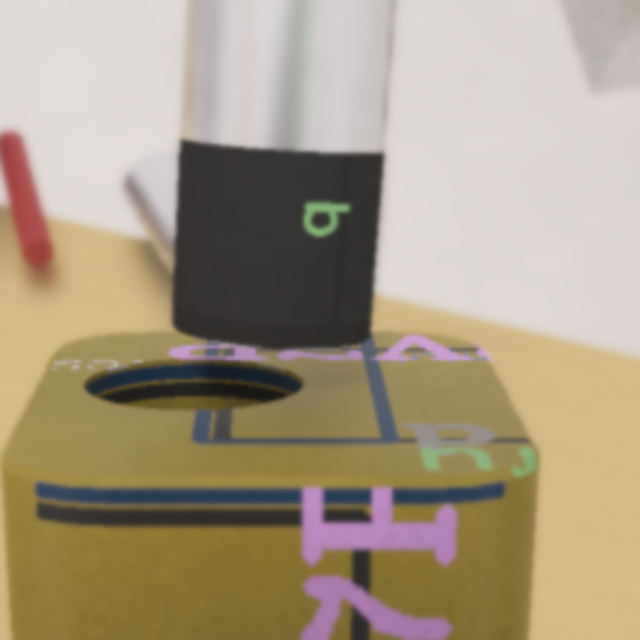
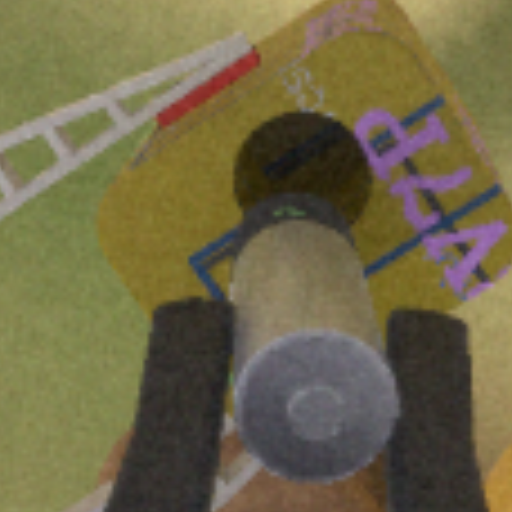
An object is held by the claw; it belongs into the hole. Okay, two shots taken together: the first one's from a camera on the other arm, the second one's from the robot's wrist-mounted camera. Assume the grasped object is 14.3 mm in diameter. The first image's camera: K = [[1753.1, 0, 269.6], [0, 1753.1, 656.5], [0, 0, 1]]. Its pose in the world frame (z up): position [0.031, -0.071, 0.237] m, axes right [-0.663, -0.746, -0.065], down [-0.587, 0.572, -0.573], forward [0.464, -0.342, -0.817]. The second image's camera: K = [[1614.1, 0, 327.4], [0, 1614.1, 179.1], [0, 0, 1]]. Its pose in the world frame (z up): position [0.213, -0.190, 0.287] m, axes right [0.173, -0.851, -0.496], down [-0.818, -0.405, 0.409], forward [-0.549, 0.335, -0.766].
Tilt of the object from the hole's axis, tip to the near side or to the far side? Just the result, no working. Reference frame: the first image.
Near side
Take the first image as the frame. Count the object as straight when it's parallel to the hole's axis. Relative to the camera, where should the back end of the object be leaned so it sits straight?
Toward the camera
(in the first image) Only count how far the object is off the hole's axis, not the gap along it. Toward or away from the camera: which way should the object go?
Away from the camera
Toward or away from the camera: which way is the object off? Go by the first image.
Toward the camera
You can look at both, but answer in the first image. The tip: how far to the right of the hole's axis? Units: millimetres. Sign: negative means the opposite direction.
5.6
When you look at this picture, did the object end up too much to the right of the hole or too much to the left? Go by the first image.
right
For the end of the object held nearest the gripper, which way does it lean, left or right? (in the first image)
right
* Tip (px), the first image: [270, 334]
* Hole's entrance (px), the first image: [194, 383]
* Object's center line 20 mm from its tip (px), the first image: [289, 37]
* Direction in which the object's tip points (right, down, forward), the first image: [-0.06, 0.94, 0.34]
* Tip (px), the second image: [293, 250]
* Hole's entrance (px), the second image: [302, 179]
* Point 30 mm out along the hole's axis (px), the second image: [293, 240]
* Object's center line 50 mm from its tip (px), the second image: [315, 409]
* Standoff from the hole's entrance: 4.7 mm
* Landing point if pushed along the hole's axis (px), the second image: [294, 241]
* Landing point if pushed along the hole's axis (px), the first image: [270, 399]
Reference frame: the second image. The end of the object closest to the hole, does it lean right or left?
It leans left.
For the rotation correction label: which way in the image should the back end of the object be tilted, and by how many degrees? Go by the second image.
Left, 4°
